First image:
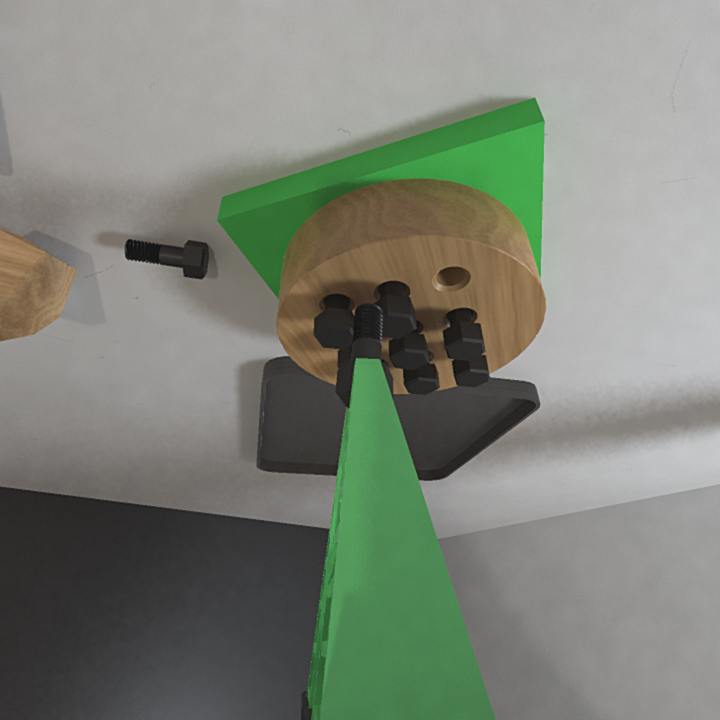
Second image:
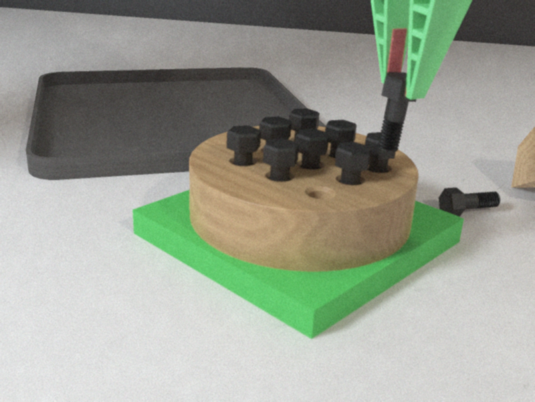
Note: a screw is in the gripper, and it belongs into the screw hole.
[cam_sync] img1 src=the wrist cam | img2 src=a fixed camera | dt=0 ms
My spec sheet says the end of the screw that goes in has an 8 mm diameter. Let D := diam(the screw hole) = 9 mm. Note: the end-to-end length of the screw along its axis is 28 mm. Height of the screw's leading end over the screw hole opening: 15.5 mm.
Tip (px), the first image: (368,311)
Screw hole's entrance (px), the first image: (451,279)
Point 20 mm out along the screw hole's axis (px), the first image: (459,333)
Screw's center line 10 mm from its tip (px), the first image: (367,340)
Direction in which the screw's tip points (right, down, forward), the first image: [0.05, -0.82, 0.57]
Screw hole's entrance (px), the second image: (320,192)
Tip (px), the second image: (387,148)
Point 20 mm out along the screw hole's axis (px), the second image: (324,142)
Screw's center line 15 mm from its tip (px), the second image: (395,110)
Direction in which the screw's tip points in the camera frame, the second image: [-0.12, 0.89, 0.45]
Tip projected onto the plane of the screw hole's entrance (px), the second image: (382,186)
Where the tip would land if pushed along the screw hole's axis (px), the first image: (367,270)
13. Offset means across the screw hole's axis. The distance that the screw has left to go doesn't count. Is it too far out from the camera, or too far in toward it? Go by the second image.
Too far out from the camera, 12 mm.
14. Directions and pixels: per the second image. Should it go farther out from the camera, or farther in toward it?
Farther in toward the camera, 12 mm.
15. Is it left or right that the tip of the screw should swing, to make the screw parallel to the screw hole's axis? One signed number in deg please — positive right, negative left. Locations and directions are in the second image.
+5
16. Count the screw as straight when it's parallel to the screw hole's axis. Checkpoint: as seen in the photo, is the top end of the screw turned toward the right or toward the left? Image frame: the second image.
right
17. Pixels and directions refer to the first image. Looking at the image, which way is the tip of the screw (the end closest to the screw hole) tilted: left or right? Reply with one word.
right
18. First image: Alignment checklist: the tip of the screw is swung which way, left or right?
right
